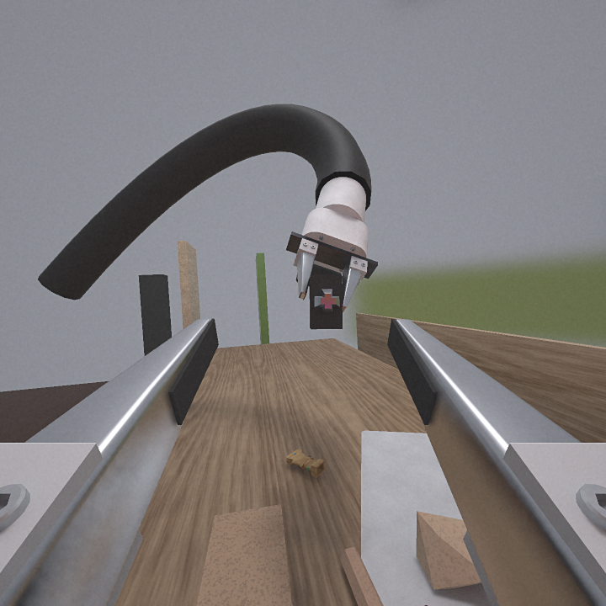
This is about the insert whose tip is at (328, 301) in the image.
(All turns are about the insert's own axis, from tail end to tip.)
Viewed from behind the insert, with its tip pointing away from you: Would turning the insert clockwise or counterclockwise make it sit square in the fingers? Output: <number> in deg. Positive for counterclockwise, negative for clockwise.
+19
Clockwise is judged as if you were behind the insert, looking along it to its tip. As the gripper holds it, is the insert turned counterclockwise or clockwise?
clockwise
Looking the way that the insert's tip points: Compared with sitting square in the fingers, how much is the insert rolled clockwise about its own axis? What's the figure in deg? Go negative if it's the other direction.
+19
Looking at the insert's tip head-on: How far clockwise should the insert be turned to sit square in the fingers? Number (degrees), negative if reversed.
+19
